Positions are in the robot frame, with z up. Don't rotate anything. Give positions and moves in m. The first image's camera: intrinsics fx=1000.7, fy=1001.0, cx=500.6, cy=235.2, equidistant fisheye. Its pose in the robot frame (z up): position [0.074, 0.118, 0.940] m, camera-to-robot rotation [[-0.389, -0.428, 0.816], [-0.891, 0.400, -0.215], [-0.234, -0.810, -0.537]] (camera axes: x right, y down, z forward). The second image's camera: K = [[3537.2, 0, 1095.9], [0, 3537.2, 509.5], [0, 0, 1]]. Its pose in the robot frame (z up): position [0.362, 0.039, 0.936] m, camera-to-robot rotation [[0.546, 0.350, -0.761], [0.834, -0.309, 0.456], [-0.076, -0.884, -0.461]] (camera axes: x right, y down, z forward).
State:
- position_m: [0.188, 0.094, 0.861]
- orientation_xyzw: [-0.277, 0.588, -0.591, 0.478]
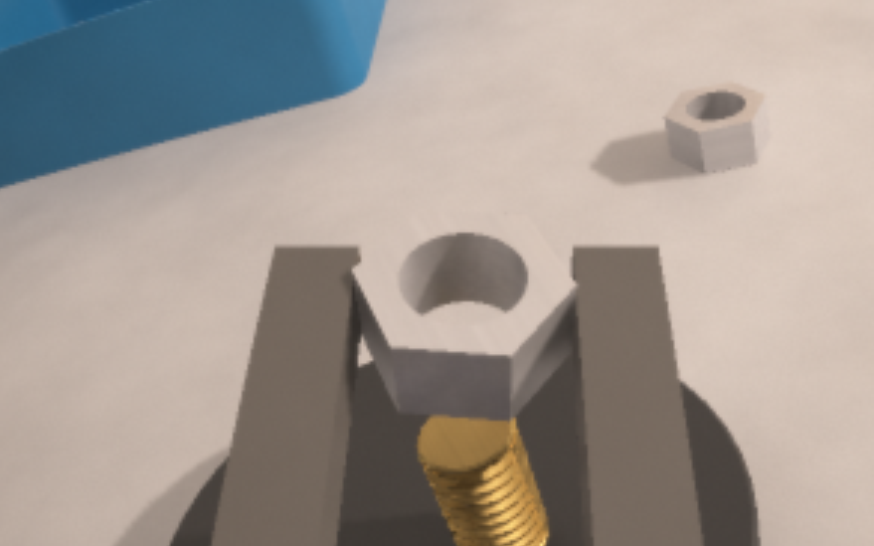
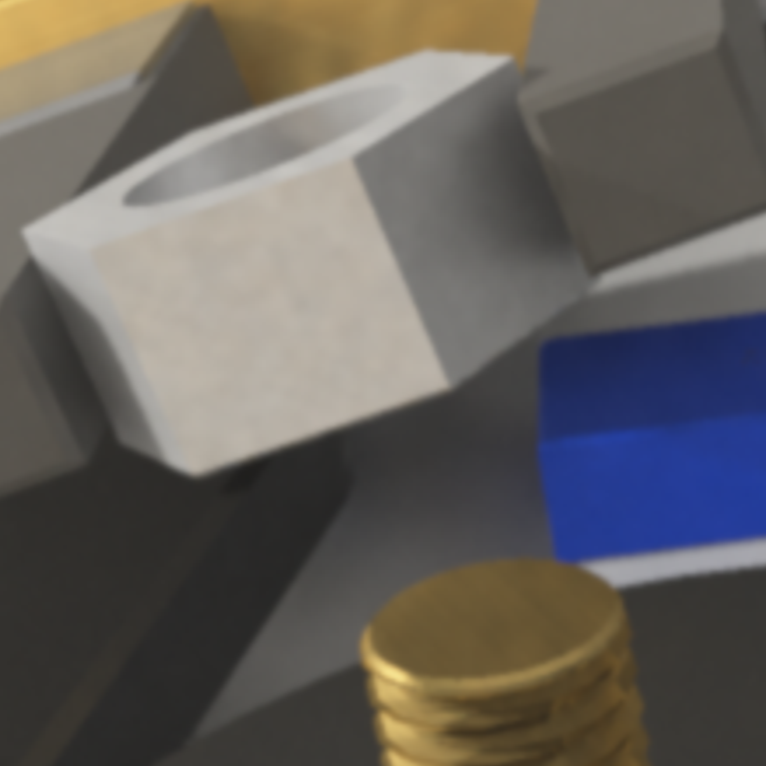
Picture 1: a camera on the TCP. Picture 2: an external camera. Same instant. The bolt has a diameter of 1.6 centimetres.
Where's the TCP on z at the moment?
0.861
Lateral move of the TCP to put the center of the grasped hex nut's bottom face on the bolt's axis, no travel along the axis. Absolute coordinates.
[0.190, 0.098, 0.861]
